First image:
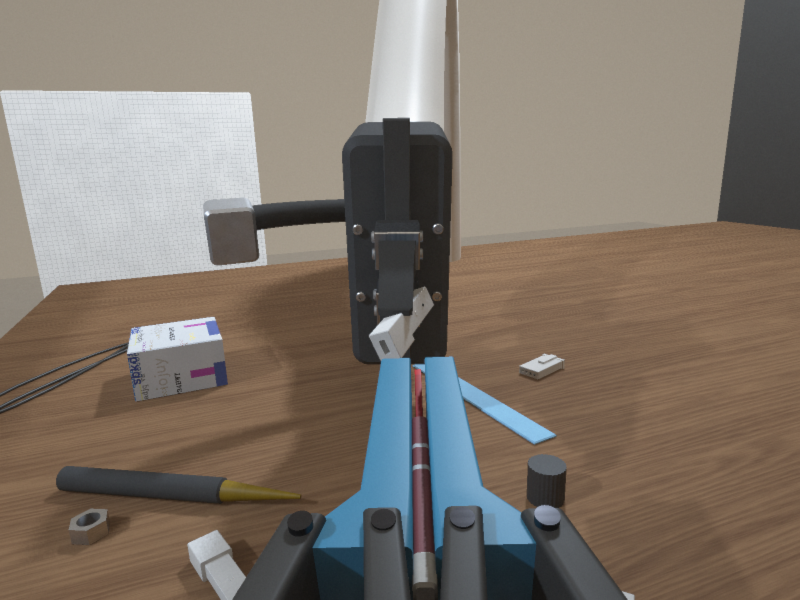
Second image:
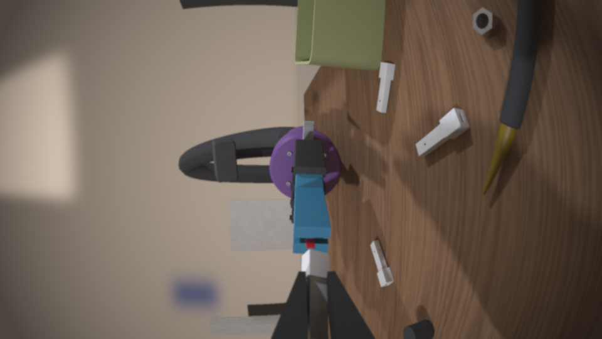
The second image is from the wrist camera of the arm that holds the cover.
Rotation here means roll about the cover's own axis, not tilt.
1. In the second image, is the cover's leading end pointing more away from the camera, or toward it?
Away
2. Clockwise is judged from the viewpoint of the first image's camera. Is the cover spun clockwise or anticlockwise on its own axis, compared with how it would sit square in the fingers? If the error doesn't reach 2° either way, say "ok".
Anticlockwise
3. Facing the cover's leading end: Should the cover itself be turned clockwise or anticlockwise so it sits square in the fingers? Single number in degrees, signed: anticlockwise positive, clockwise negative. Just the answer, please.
-25
